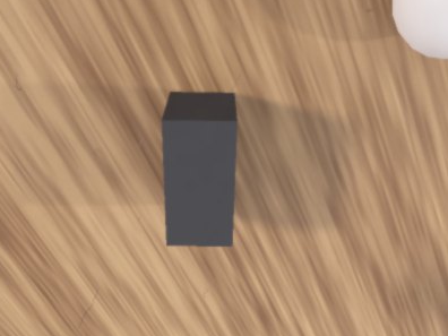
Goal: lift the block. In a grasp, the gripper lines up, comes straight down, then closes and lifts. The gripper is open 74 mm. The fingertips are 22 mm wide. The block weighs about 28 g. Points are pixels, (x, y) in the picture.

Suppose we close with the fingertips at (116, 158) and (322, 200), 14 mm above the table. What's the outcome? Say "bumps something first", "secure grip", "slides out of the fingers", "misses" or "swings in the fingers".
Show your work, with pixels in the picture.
Way in: clear.
The fingers overlap it by 19 mm from their tips.
Width at the pads: 24 mm
Once gripped, the pads press on it head-on.
Weight: about 28 g
Center of mass: (200, 168), 4 mm horizontally from the middle of where it's gripped
The pads can hold that.
Answer: secure grip
